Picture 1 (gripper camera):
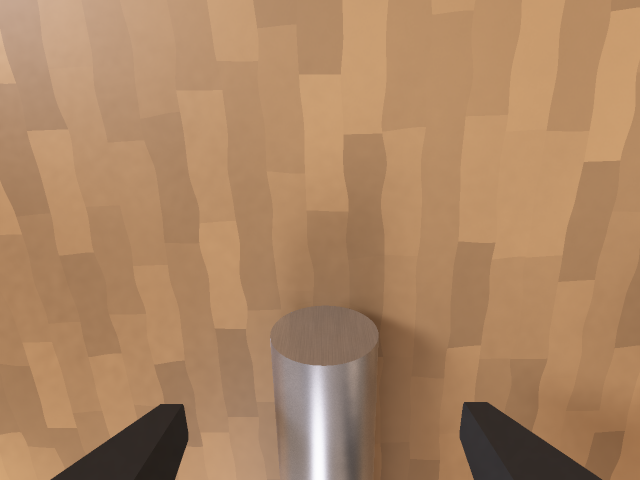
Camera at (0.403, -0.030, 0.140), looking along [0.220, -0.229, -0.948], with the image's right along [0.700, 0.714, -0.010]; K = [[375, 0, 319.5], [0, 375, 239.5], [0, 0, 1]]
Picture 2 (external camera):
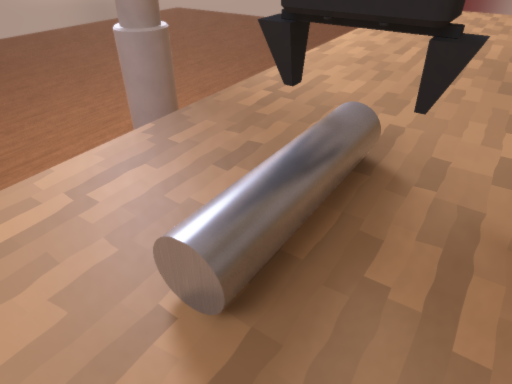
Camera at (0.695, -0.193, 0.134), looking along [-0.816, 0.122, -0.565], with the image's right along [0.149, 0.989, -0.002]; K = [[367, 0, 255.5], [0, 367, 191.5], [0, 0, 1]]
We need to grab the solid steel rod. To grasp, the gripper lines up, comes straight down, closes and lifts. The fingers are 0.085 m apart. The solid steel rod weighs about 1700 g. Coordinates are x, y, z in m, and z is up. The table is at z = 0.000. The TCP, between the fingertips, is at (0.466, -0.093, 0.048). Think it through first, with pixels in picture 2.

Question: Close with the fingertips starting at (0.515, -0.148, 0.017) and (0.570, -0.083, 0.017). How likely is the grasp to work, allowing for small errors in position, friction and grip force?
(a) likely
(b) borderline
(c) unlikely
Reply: Open fingertips: (284, 179) and (437, 228)
Their height above the table: 0.017 m
Way in: a finger hits the solid steel rod at (281, 152).
Answer: c
